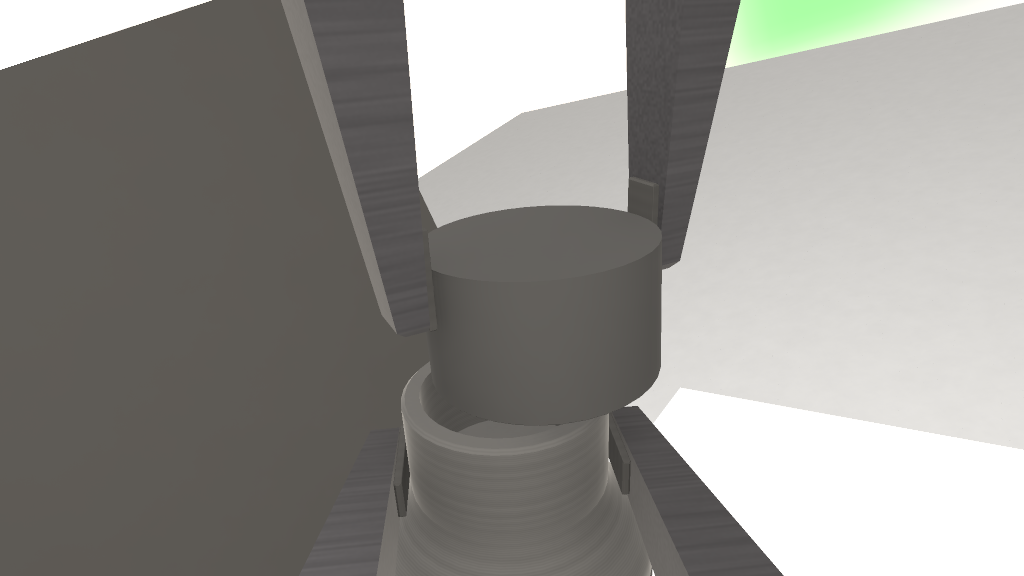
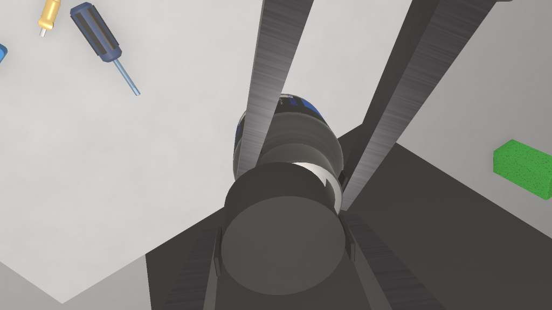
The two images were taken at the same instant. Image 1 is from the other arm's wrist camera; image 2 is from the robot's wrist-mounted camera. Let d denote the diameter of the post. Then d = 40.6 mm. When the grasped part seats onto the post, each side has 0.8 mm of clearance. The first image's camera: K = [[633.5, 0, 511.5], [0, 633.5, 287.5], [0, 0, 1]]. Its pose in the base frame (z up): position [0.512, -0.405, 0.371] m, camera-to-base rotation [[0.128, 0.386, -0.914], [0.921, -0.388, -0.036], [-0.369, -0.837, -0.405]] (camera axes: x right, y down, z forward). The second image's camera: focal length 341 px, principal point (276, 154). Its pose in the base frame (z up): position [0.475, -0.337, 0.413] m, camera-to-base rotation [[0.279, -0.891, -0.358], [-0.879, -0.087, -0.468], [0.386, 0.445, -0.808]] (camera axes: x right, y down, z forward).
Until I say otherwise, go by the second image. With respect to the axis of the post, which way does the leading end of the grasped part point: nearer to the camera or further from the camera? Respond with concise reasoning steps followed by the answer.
If it were straight, the grasped part would be seen about 32° from end-on
It's seen about 35° from end-on
Its rear end leans 35 - 32 = 3° further from the camera, so its leading end points nearer to the camera
=> Nearer
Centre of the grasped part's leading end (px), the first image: (544, 361)
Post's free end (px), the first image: (504, 386)
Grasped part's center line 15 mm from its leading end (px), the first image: (540, 292)
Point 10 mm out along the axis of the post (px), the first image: (502, 341)
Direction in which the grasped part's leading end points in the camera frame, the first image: [0.08, 0.93, 0.37]
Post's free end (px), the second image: (297, 202)
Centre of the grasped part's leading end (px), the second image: (277, 208)
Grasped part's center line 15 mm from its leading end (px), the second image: (280, 230)
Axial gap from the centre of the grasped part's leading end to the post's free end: 2.5 mm
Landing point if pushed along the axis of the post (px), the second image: (276, 205)
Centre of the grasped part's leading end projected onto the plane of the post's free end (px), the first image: (545, 372)
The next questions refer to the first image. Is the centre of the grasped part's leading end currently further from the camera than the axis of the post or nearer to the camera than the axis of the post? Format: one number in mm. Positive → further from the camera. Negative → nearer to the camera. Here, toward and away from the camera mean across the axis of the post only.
4.7
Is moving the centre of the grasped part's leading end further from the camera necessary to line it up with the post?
No
